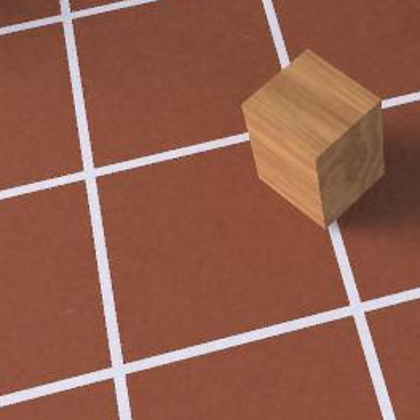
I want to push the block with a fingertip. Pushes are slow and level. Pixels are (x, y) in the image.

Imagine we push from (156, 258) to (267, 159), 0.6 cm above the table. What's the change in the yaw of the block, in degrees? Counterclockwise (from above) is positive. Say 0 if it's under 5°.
-16
